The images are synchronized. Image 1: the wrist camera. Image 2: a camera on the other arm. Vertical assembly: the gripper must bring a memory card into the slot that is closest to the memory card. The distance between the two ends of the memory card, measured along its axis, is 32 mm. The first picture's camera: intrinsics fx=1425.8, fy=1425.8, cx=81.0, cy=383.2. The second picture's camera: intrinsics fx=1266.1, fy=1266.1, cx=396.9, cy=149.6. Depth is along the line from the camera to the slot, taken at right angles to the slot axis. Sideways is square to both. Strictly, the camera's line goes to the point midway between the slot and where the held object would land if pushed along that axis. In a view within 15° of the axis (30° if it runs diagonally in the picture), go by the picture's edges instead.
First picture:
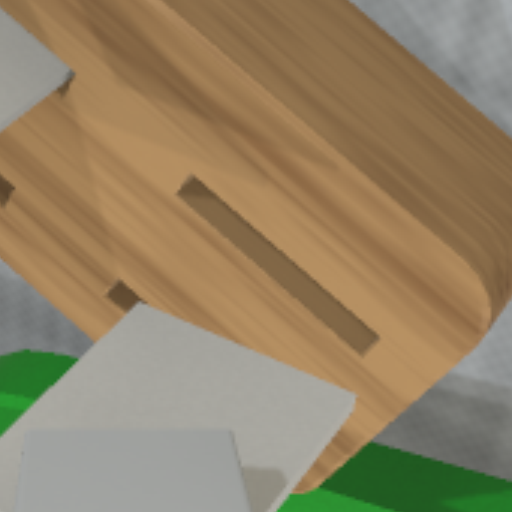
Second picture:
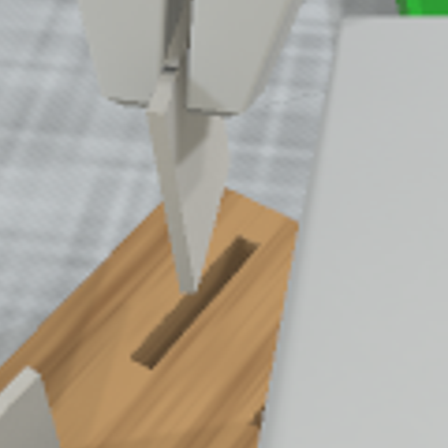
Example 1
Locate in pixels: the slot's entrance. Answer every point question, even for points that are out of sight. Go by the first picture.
(275, 265)

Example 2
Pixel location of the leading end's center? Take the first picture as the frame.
(244, 353)

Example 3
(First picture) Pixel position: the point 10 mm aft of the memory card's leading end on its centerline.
(193, 409)

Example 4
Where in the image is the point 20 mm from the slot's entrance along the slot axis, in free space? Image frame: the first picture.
(174, 374)

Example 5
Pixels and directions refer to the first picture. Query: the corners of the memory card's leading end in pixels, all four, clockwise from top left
(140, 300), (357, 393), (353, 409), (138, 316)

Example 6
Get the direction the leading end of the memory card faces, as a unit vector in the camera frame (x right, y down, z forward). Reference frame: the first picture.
[0.54, -0.54, 0.64]

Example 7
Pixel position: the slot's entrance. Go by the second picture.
(196, 298)

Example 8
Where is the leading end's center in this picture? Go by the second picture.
(206, 225)

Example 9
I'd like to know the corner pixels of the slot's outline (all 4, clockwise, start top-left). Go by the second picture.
(238, 234), (259, 244), (151, 369), (129, 357)

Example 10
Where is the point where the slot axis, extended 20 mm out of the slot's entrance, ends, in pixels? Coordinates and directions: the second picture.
(185, 203)

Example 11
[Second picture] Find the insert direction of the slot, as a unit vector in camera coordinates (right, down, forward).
[-0.04, 0.70, 0.71]

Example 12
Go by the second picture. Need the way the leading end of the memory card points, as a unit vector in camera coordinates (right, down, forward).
[0.00, 0.72, 0.70]

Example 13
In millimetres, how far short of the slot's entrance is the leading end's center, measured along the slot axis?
12.1 mm

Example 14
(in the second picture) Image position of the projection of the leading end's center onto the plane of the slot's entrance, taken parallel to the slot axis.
(212, 281)

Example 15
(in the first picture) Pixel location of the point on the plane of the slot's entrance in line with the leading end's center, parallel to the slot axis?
(301, 288)

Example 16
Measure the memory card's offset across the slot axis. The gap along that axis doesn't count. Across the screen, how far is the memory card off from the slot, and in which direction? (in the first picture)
3.6 mm to the right

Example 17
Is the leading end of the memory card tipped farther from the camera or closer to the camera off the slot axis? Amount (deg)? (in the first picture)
farther, 3 deg

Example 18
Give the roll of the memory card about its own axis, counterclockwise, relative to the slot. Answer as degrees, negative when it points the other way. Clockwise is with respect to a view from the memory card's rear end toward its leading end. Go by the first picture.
25

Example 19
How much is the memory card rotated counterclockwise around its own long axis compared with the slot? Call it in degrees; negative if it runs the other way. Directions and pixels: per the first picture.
25

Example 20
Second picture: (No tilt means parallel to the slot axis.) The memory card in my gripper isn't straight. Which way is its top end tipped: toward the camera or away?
Away from the camera.

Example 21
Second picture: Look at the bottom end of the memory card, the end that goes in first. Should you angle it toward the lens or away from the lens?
away

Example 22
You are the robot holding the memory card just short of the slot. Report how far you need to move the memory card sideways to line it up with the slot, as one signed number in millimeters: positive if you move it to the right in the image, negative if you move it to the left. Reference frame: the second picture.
-2.4 mm

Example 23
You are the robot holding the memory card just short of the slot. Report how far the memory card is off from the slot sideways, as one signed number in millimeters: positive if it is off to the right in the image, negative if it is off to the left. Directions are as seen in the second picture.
+2.4 mm
